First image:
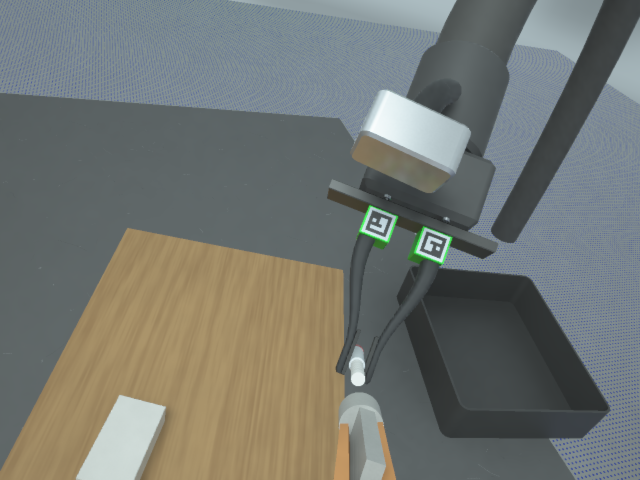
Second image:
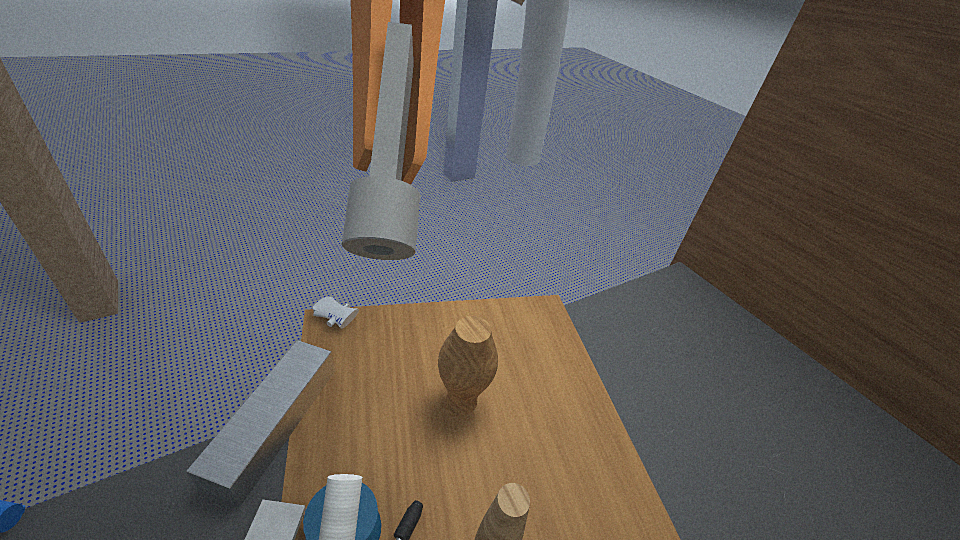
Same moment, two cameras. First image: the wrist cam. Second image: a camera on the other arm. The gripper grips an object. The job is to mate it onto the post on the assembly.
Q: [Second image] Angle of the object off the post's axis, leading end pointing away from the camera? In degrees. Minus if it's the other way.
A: 0
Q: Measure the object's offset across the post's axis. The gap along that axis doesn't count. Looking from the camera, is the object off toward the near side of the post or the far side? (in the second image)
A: Near side
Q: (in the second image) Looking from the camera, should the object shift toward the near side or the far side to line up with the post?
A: Far side
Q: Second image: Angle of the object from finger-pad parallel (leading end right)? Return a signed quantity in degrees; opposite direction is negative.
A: 2
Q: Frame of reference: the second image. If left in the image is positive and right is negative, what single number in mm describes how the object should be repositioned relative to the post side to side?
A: +1 mm
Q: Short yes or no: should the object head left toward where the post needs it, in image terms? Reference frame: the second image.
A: Yes
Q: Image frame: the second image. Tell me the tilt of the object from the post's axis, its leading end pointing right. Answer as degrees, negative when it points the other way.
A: 1
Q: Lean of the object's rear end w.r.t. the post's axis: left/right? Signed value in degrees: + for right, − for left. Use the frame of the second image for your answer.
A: -1
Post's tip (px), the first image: [358, 379]
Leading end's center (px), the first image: [359, 412]
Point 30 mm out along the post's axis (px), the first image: [359, 400]
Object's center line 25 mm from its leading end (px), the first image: [362, 439]
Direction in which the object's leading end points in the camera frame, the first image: [0.03, -0.03, 1.00]
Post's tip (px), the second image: [345, 477]
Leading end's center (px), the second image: [379, 250]
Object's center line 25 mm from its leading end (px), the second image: [389, 151]
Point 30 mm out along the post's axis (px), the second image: [364, 327]
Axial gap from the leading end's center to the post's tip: 47 mm
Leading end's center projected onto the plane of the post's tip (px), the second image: [349, 478]
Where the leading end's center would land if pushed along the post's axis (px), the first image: [356, 376]
